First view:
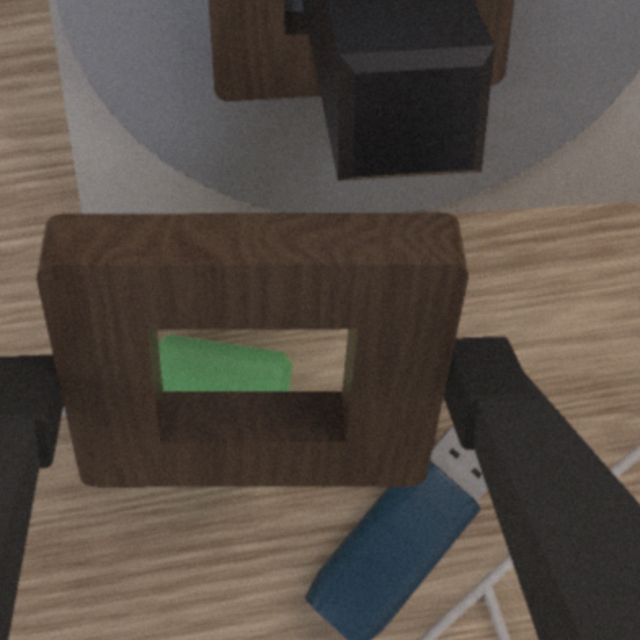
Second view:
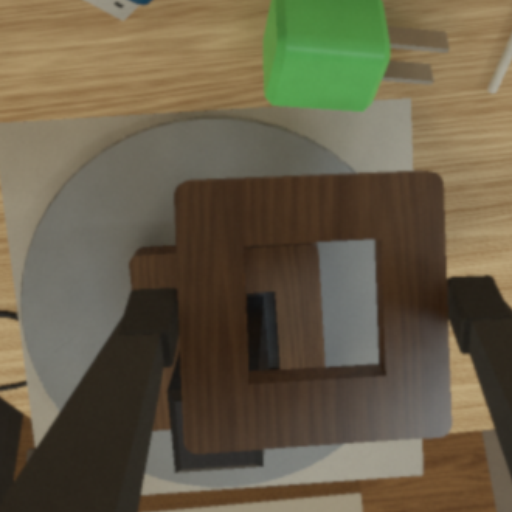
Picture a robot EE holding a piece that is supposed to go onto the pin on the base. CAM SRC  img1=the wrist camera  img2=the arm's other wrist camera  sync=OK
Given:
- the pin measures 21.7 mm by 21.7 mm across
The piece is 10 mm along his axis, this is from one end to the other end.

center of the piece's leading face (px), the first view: (252, 337)
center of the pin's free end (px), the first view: (415, 123)
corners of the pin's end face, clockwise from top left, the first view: (355, 73), (482, 65), (472, 170), (353, 177)
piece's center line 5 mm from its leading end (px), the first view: (252, 364)
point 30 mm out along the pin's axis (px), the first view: (459, 259)
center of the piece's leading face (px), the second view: (311, 302)
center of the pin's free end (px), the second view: (215, 433)
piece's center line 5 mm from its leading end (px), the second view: (313, 307)
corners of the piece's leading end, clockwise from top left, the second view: (177, 179), (433, 169), (441, 420), (187, 437)
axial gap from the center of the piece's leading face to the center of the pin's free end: 6 mm
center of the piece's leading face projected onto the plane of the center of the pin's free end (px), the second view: (310, 292)
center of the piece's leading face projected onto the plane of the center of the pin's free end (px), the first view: (250, 310)
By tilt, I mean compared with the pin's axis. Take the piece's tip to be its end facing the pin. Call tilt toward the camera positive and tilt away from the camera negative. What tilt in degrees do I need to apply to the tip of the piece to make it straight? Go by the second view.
+10°
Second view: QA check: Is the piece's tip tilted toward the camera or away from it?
The tip is tilted 10° away from the camera.
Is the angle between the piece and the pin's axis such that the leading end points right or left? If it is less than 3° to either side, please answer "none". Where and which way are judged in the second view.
none
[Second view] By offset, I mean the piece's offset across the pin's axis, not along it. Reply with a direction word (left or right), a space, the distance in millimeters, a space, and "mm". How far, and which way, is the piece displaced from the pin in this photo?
right 20 mm
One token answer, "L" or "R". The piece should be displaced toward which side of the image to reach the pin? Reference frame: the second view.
L
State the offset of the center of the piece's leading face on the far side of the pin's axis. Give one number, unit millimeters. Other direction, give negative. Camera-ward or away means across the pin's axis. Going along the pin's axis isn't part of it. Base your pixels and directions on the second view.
-37
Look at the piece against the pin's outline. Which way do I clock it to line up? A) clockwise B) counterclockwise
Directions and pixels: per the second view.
B
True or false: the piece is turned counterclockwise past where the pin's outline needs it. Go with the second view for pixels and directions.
False
